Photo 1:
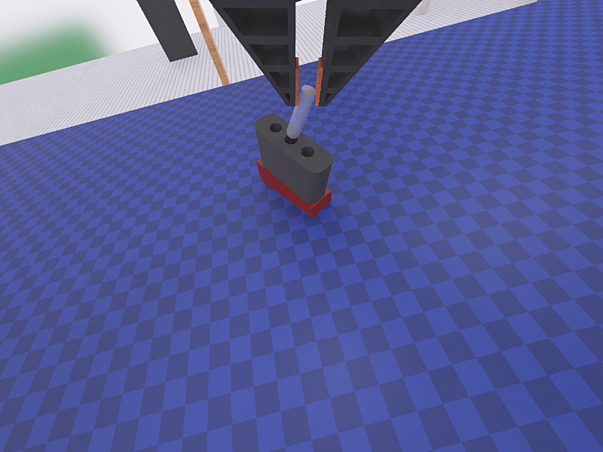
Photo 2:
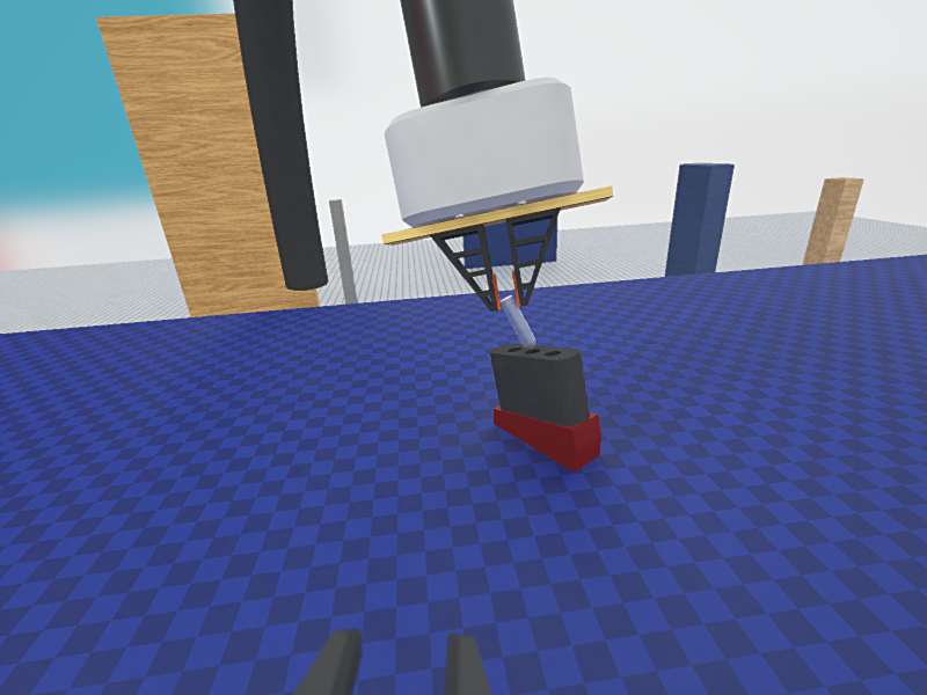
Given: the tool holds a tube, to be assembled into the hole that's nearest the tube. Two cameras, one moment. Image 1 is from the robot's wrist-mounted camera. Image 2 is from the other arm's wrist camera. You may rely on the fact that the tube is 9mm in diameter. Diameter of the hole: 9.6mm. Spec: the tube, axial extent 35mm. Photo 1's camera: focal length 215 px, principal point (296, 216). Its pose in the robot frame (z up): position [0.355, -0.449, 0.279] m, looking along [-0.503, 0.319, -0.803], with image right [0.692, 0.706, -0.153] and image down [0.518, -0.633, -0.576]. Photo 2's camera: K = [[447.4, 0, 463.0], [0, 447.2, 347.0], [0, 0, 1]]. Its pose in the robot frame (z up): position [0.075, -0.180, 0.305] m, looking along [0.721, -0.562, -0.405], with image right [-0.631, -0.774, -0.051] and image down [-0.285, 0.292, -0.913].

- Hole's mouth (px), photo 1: (291, 139)
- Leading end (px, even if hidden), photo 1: (291, 136)
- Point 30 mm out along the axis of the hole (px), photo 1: (290, 100)
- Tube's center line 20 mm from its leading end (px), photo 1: (300, 112)
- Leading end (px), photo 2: (531, 347)
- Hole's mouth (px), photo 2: (532, 351)
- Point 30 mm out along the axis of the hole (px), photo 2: (524, 304)
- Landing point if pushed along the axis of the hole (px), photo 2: (532, 351)
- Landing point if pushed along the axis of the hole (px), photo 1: (291, 139)
